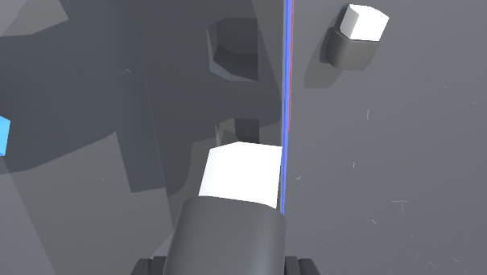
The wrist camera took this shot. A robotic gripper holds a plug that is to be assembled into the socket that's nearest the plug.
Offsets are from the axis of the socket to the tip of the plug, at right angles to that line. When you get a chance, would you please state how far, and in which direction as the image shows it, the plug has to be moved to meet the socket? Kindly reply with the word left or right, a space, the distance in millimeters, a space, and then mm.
left 8.1 mm
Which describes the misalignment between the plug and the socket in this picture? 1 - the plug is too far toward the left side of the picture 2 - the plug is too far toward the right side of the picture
2
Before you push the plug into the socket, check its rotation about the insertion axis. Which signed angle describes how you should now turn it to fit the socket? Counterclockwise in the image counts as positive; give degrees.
+3°
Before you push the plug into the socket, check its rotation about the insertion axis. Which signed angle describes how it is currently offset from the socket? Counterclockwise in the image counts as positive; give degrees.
-3°
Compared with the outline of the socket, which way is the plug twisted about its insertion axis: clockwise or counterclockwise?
It's twisted clockwise.
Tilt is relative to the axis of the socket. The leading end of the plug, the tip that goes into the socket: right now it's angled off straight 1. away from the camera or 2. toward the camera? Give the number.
2
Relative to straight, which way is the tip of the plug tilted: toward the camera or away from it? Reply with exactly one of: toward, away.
toward
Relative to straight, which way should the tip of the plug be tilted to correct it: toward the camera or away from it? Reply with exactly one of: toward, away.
away
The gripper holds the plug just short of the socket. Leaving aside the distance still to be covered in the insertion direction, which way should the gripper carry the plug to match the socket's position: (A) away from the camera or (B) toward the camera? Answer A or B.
A
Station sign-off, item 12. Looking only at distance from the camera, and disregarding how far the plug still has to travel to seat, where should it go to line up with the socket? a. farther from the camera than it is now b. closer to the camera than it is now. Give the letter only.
a
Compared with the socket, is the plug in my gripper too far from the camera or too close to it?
It's too close to the camera.
